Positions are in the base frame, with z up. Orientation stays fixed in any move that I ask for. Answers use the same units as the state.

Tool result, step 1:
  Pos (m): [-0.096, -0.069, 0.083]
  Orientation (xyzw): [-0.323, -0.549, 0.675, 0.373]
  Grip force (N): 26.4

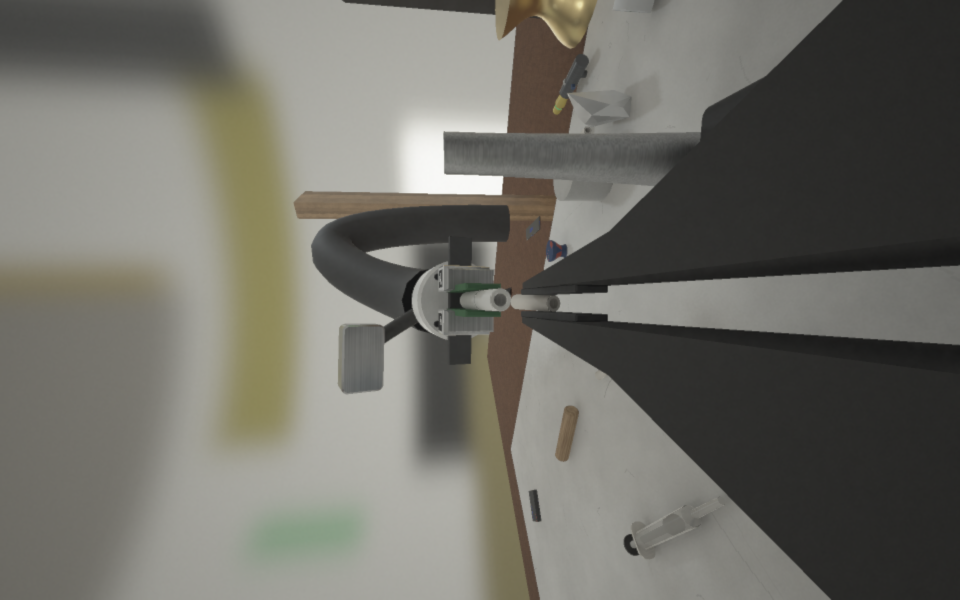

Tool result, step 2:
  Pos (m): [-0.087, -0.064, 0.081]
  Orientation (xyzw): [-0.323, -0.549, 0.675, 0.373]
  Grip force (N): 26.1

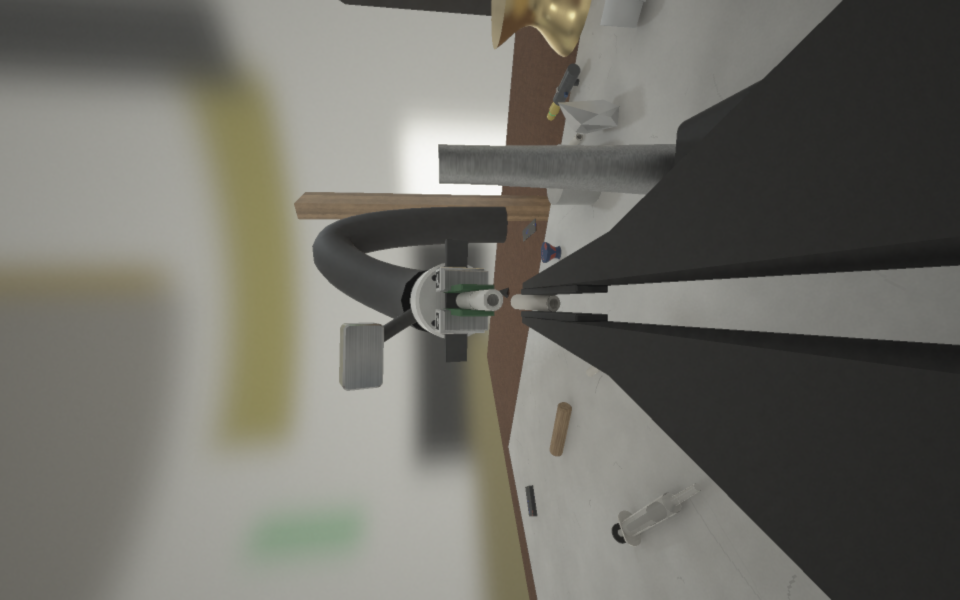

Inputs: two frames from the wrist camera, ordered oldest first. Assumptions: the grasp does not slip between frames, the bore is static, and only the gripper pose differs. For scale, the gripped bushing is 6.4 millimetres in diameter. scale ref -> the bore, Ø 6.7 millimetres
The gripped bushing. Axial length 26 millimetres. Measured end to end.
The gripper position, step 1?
[-0.096, -0.069, 0.083]

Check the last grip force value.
26.1 N
